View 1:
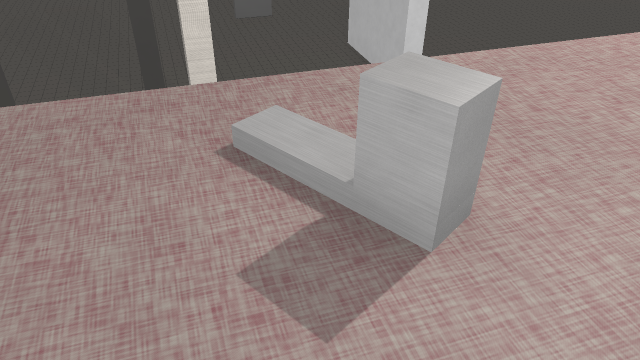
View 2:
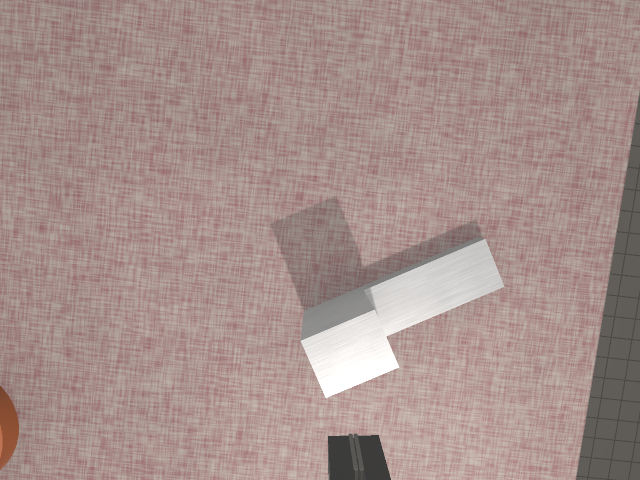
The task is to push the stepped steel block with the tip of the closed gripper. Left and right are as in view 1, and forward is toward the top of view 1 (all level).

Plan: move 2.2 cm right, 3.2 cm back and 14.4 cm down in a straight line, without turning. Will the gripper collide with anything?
No
